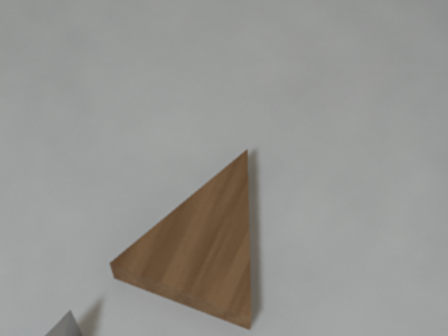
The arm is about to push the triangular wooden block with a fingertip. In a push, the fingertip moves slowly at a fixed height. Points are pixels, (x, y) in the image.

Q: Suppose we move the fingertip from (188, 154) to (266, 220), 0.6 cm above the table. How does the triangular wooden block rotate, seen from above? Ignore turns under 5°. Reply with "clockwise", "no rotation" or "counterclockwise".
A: clockwise
